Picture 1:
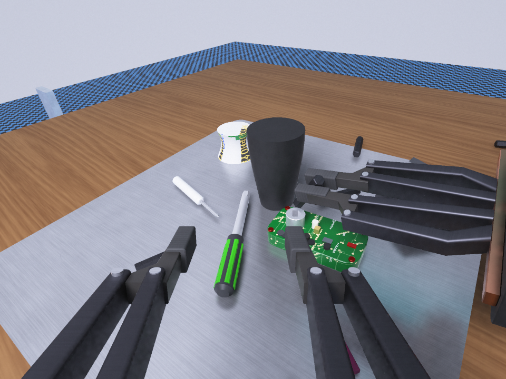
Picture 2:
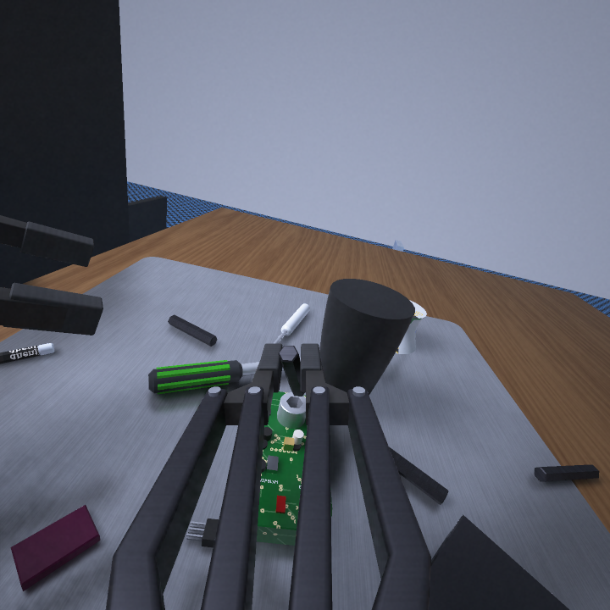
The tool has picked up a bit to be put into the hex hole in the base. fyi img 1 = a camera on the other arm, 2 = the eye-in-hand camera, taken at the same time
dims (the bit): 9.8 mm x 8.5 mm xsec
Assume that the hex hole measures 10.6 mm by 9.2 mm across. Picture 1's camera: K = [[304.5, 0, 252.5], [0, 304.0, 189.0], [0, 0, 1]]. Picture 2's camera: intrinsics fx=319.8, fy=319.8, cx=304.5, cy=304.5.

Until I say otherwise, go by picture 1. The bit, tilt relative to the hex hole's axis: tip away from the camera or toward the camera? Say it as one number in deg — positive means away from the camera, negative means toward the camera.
27

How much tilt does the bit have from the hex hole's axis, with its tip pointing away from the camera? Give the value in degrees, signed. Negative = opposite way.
27

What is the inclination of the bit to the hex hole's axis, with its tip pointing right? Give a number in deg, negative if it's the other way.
-19
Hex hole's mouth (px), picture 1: (295, 213)
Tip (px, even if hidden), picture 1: (297, 203)
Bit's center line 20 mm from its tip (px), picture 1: (305, 194)
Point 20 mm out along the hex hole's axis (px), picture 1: (296, 196)
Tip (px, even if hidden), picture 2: (298, 389)
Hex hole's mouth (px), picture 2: (294, 402)
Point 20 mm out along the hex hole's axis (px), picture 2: (301, 377)
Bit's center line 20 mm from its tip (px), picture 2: (295, 376)
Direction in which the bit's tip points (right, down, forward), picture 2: [0.09, 0.57, 0.82]
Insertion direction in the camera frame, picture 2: [-0.20, 0.87, 0.45]
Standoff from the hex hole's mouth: 12 mm
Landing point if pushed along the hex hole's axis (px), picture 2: (295, 404)
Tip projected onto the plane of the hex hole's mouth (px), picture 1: (297, 213)

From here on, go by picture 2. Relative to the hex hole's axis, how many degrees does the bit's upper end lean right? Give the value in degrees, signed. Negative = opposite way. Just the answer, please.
-11

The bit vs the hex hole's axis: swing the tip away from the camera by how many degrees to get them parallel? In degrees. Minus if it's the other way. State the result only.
-31
